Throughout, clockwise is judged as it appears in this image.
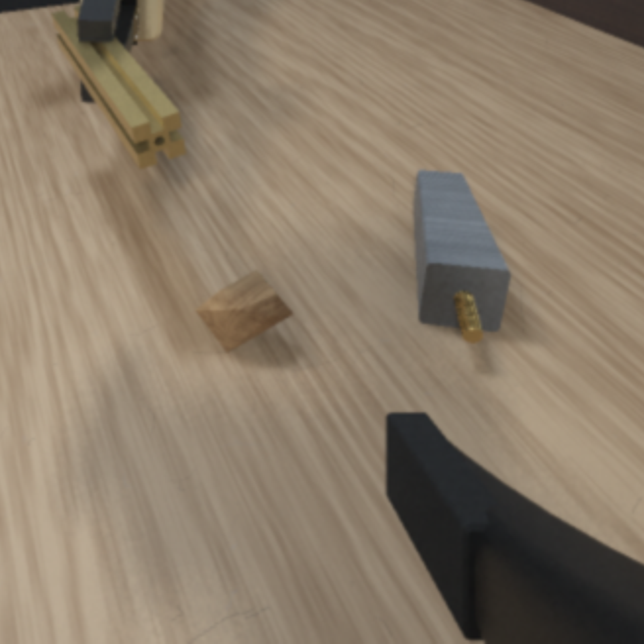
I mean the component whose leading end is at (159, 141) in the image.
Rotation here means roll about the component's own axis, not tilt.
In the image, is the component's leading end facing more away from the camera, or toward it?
toward
